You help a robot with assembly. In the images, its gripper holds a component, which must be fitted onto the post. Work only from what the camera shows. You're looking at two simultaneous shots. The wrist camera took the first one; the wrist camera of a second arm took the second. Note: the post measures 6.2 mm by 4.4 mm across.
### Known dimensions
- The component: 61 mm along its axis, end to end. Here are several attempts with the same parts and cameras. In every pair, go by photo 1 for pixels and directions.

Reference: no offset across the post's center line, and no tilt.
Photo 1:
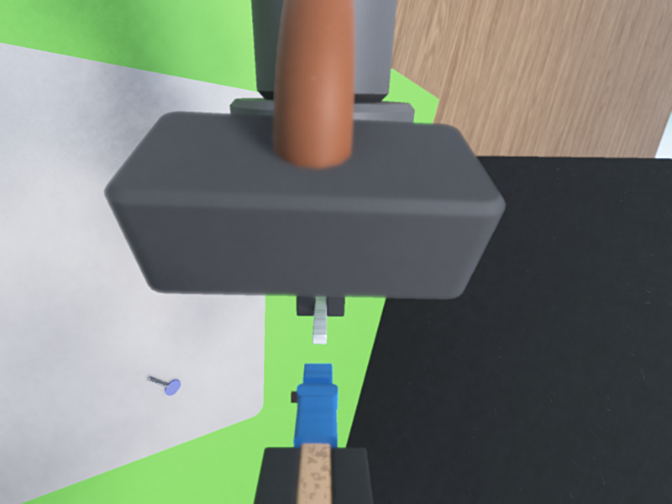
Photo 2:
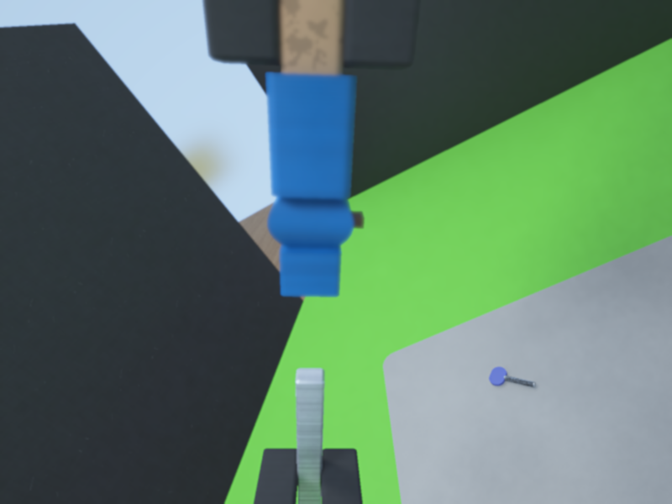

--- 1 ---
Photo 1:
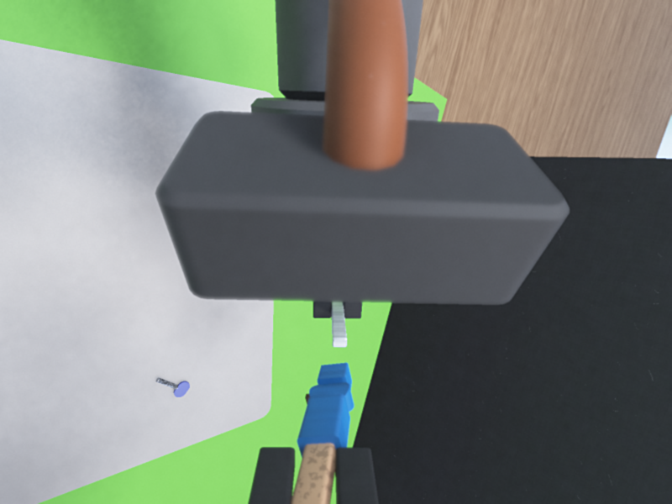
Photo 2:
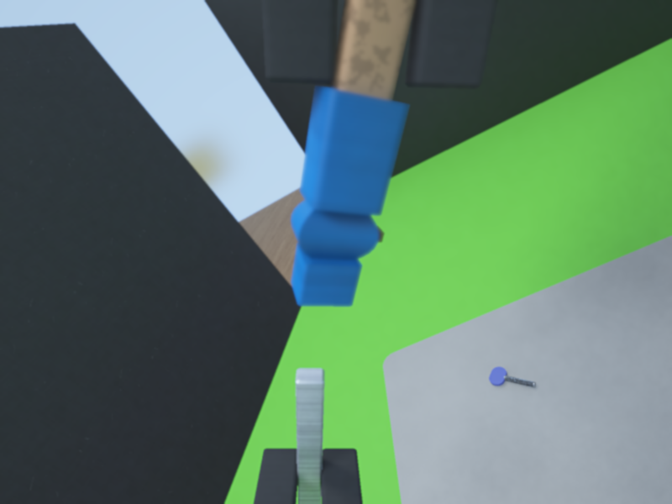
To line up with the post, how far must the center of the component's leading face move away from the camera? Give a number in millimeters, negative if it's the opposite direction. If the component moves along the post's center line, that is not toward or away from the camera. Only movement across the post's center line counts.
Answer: +0.3
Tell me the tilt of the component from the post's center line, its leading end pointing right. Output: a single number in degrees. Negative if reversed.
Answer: +8.7
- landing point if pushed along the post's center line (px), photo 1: (335, 343)

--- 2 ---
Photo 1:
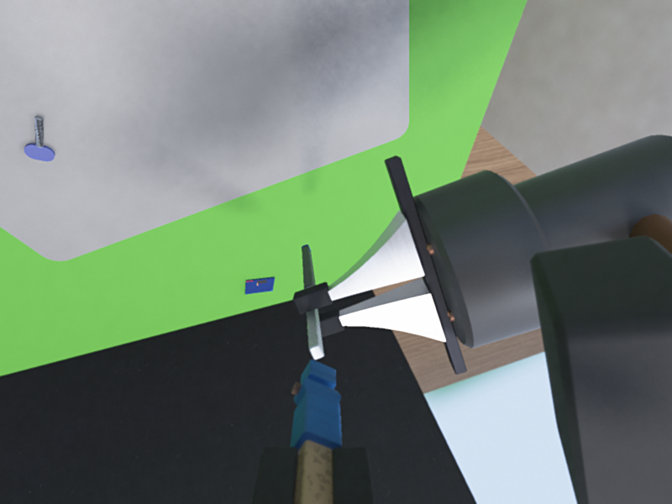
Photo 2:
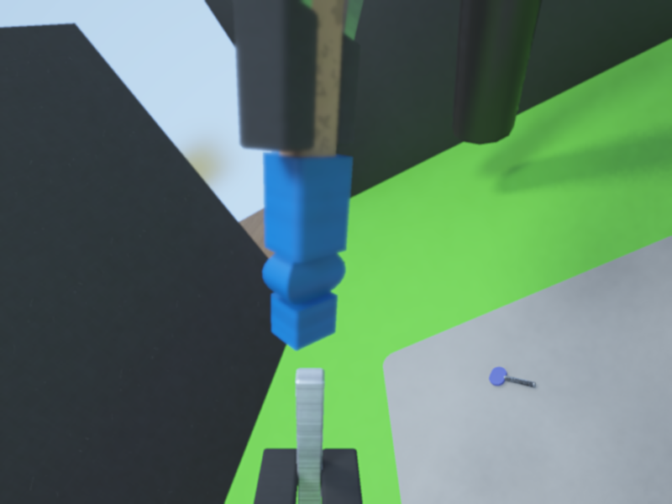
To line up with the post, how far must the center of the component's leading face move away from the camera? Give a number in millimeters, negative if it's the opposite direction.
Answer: -1.5
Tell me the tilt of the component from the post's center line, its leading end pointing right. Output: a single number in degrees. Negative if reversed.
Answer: +4.8
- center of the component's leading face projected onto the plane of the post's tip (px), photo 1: (316, 356)

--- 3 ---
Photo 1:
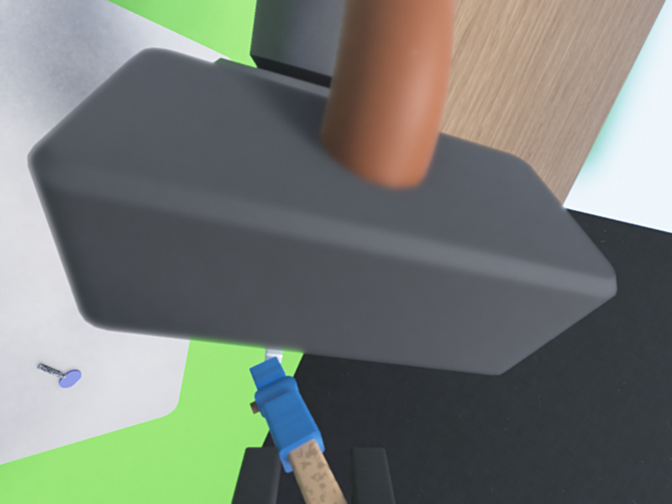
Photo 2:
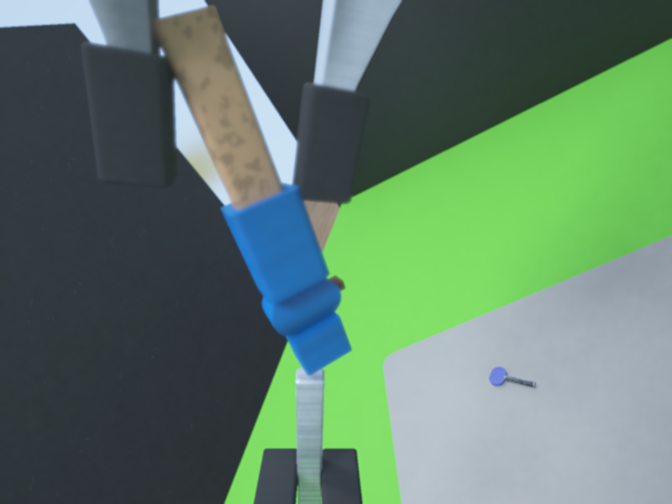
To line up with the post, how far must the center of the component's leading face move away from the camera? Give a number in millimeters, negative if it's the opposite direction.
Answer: +0.3
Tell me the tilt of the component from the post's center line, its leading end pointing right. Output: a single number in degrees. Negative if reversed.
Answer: -19.0
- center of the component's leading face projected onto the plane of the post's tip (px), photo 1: (266, 359)

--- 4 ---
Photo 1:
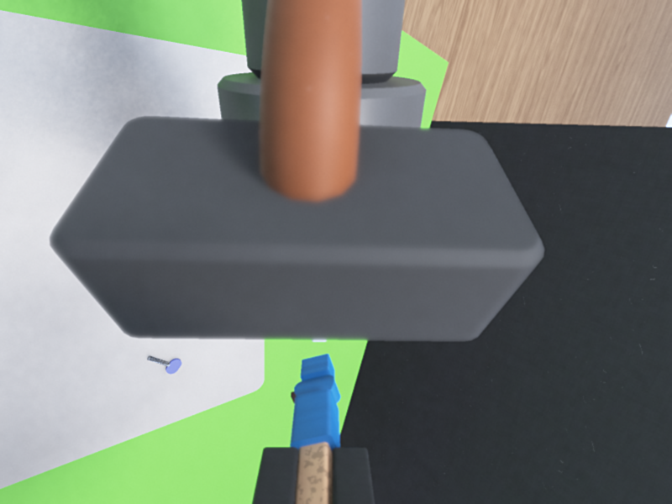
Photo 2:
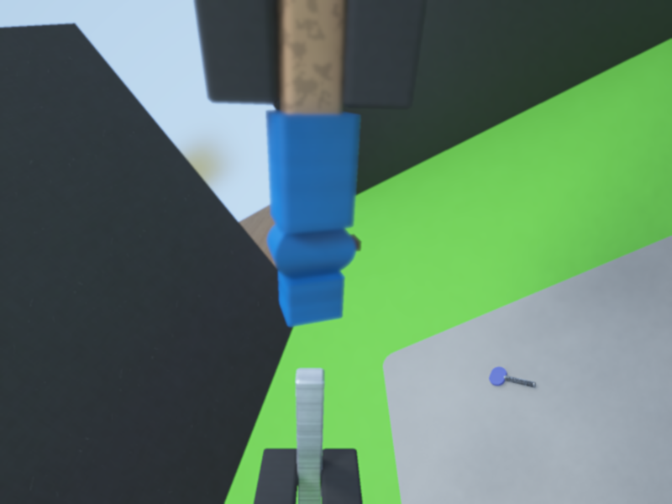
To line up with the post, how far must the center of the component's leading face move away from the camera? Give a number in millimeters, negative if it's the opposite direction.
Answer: +1.2
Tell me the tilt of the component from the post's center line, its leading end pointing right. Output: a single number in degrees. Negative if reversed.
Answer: 0.0
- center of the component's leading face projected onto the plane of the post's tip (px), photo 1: (319, 335)

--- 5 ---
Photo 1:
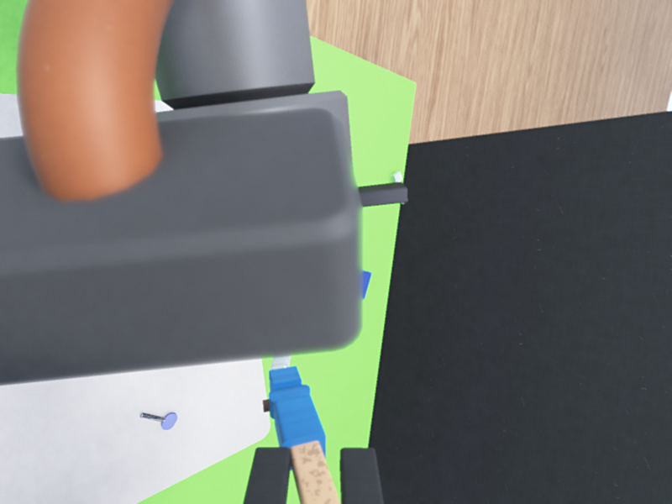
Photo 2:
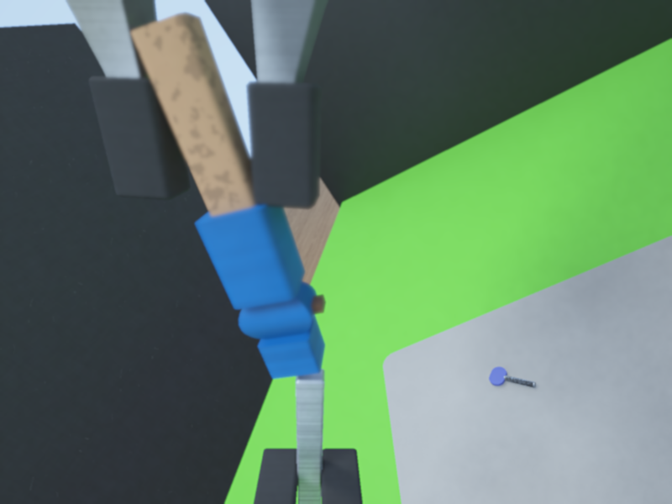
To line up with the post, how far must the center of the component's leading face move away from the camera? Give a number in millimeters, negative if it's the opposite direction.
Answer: +1.3
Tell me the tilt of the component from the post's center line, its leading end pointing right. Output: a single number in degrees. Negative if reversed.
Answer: -16.0
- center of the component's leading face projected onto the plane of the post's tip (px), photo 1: (284, 370)
